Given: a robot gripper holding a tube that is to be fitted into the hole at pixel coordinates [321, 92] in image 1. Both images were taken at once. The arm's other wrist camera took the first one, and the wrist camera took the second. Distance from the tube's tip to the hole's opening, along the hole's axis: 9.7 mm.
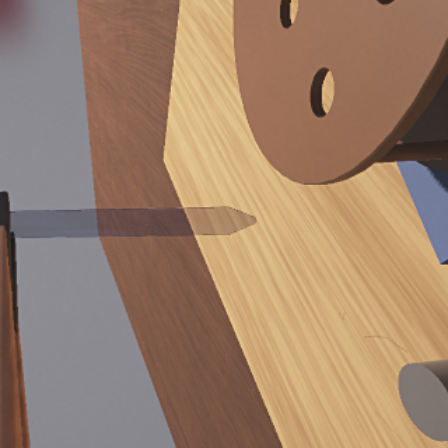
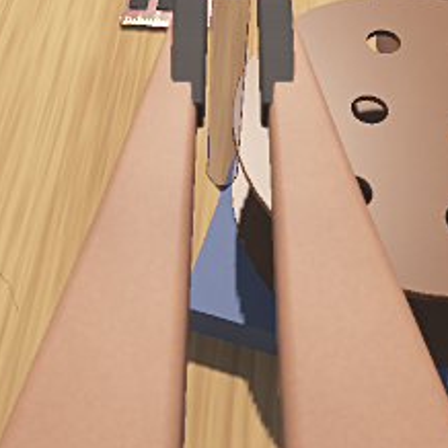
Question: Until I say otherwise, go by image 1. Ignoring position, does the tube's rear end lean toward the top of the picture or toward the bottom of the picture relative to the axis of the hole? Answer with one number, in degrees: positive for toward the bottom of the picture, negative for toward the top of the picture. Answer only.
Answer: -2

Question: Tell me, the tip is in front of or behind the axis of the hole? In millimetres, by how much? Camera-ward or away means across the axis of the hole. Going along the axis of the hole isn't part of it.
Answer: behind, 21 mm
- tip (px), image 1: (255, 220)
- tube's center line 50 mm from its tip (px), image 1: (95, 223)
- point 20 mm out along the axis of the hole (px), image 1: (242, 99)
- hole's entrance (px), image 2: (352, 191)
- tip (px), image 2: (221, 188)
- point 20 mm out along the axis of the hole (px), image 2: (359, 152)
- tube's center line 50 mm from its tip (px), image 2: (227, 73)
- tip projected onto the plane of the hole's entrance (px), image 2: (221, 207)
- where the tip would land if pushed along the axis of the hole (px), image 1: (287, 218)

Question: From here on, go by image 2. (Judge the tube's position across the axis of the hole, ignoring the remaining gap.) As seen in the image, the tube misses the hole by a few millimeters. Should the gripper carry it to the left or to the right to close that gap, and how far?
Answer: To the right, 40 mm
